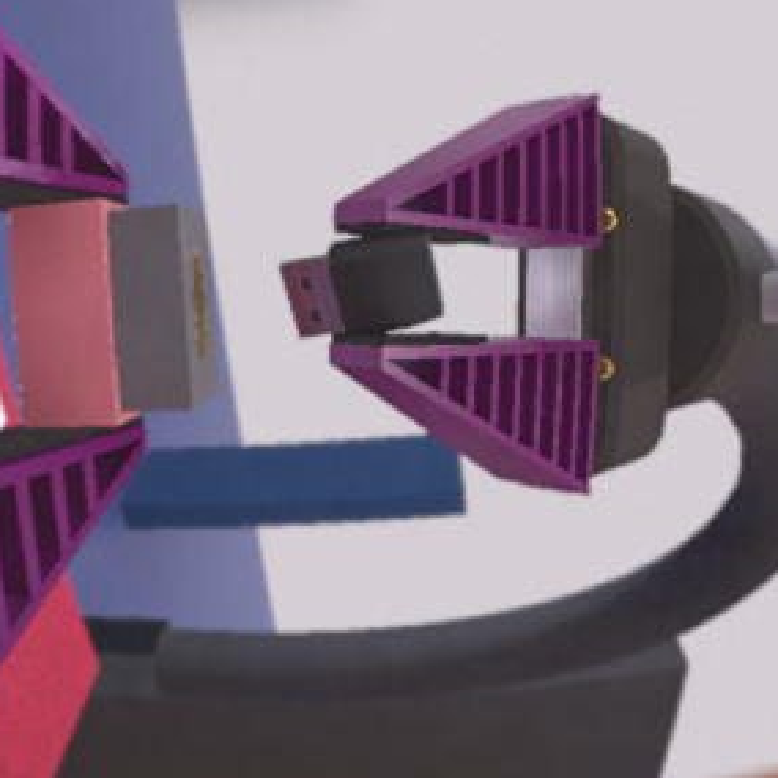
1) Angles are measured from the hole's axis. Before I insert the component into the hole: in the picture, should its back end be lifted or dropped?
Dropped

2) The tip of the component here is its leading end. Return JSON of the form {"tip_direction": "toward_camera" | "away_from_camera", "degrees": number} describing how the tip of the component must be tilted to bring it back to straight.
{"tip_direction": "toward_camera", "degrees": 10}

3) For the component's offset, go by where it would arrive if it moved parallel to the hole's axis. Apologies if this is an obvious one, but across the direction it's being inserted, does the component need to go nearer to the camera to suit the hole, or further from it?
nearer
